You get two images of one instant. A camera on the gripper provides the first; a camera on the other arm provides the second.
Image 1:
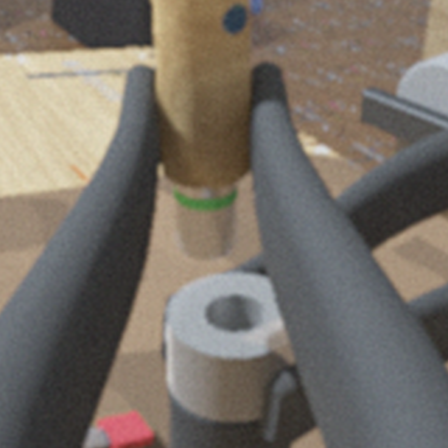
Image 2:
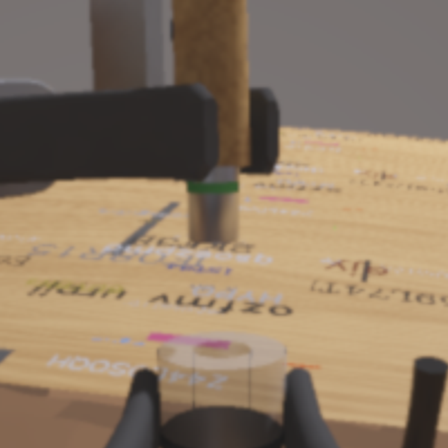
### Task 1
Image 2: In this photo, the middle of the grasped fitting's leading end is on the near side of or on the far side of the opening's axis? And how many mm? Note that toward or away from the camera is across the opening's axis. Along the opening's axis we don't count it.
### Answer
Far side, 7 mm
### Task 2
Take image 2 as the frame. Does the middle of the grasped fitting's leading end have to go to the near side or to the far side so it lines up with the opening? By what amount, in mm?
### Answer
Near side, 7 mm
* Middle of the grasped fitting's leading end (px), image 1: x=206, y=243
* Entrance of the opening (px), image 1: x=235, y=312
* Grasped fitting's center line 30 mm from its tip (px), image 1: x=203, y=51
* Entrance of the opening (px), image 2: x=221, y=349
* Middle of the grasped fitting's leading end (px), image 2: x=213, y=240
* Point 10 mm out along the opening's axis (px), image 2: x=221, y=291
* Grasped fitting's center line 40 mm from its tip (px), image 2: x=209, y=8
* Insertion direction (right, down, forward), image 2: [0.03, 0.94, 0.33]
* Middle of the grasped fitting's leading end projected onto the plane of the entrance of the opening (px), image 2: x=214, y=337
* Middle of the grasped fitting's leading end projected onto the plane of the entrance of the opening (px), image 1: x=206, y=335
